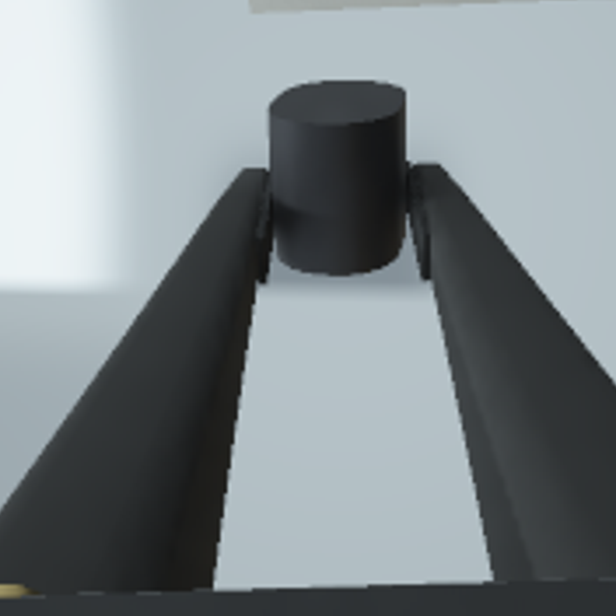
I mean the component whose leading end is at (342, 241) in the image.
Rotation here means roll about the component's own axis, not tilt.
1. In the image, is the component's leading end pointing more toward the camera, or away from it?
Away

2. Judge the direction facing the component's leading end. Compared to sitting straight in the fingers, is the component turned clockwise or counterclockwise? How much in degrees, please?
11.2 deg counterclockwise
